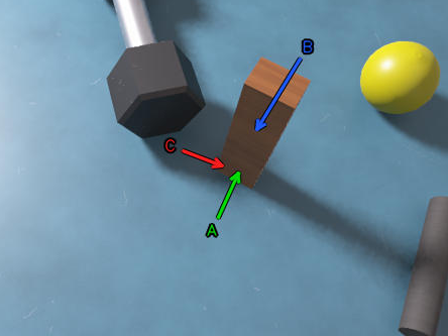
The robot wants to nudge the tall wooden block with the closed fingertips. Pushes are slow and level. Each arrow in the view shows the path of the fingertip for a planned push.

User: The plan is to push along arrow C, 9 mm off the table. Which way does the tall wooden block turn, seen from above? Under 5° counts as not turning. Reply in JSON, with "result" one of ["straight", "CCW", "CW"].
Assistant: {"result": "CCW"}
